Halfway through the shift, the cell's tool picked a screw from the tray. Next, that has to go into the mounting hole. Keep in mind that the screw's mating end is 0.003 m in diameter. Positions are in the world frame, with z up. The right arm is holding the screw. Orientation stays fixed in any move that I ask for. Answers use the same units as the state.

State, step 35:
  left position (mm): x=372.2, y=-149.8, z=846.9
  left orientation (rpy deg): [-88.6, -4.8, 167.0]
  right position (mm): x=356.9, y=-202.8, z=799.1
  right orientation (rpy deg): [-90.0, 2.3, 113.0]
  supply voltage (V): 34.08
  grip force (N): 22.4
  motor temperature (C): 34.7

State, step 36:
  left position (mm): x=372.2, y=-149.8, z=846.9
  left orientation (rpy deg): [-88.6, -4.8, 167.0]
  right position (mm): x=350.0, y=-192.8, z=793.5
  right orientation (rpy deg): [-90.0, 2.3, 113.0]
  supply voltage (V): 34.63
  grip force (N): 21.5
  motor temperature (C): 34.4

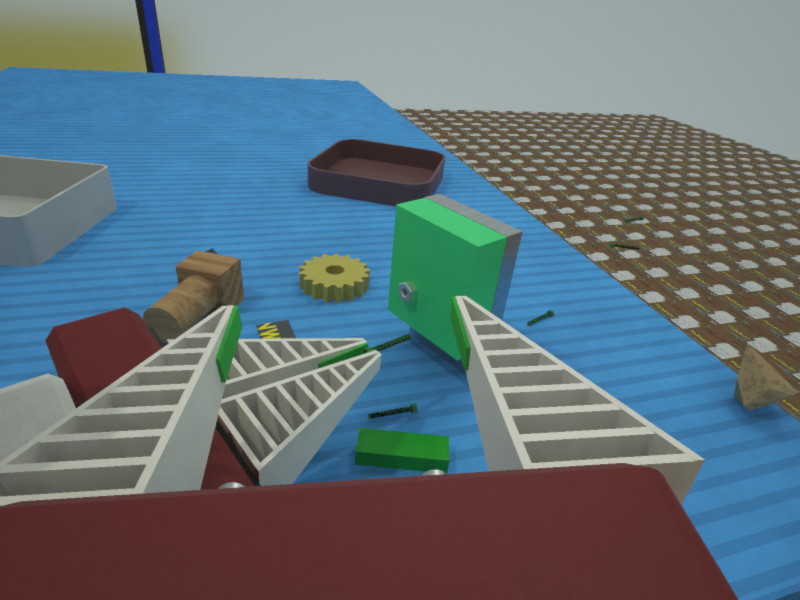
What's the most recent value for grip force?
21.5 N
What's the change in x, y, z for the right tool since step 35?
x=-6.9, y=10.0, z=-5.6
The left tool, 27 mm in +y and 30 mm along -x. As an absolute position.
x=342.2, y=-122.8, z=846.9
